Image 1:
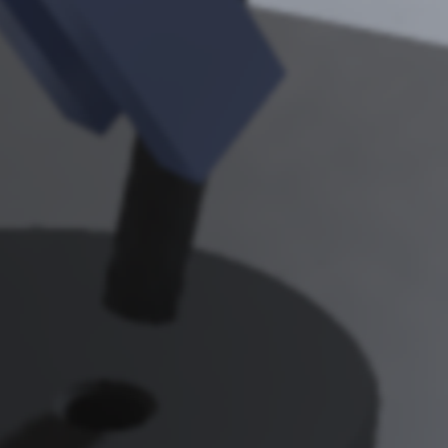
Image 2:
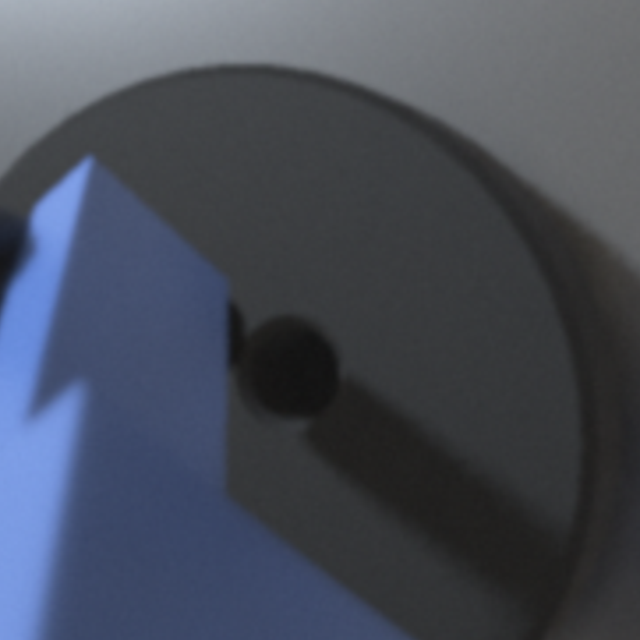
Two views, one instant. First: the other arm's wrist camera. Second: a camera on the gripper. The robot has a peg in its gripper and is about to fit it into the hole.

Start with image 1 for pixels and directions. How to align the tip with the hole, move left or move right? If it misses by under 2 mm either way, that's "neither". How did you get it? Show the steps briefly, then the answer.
Tip at (139, 307), hole at (105, 405)
Gap along the axis ≈ 9.9 mm
Pushed straight in, it lands at (136, 385)
Its miss has a component of 30.2 px right
Scale that way ≈ 8.95 px/mm
Offset = 30.2 / 8.95 = 3.4 mm
Final answer: Left

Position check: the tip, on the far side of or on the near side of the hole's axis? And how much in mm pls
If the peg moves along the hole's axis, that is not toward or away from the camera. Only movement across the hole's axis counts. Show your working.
Image 1: tip at (139, 307), hole at (105, 405)
Image 2: tip at (204, 336), hole at (289, 373)
Let g be the gap along the axis, d the offset away from image 1's camera, and s the offset to the right in image 1
s ≈ 3.4 mm
In image 1 it looks 10.8 mm out along the axis: 0.87 g + 0.5 d = 10.8
In image 2 it looks 7.5 mm out along the axis: 0.39 g + 0.9 d - 0.17 s = 7.5
Solving: g = 9.7 mm, d = 4.8 mm
Final answer: Far side, 4.8 mm

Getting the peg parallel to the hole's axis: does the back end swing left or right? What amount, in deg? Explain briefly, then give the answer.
Tip at (139, 307)
10 mm back along its center line: (157, 223)
If it were straight, that would be at (142, 223)
The difference has a component of 15.2 px right
At about 9.29 px/mm, that's 15.2 / 9.29 = 1.6 mm
Its back end leans asin(1.6 / 10) = 9° that way, so its tip points left
Final answer: Left, 9°
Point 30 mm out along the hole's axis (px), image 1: (112, 152)
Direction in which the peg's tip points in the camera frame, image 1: [-0.19, 0.83, 0.52]
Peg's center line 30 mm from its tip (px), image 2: (13, 271)
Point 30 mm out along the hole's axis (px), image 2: (139, 385)
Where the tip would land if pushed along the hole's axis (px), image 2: (249, 335)

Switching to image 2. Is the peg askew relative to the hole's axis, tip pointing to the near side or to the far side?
Near side

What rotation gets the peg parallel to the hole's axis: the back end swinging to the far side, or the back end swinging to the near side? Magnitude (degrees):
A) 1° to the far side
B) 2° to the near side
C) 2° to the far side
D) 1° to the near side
B
